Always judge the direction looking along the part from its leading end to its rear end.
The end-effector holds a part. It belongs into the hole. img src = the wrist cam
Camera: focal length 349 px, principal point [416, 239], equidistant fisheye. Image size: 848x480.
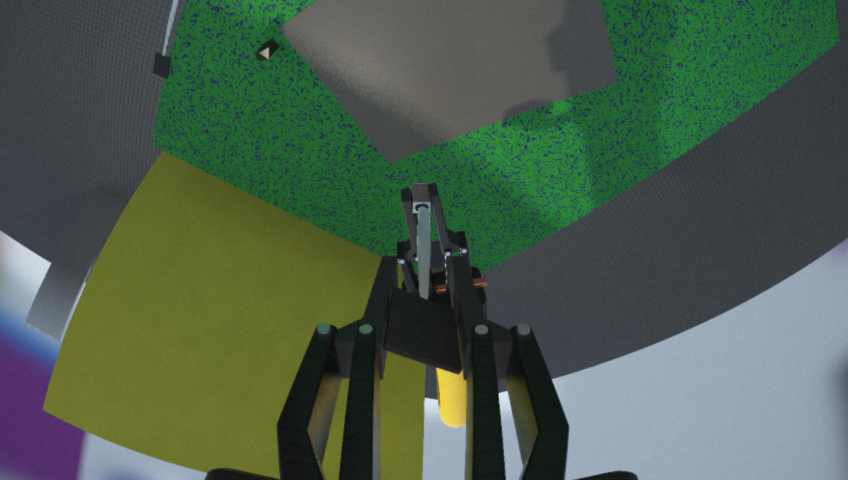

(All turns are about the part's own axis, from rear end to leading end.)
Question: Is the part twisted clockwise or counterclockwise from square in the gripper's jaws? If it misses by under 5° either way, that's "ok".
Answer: Counterclockwise
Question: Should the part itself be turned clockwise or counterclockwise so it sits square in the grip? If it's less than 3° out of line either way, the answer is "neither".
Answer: Clockwise
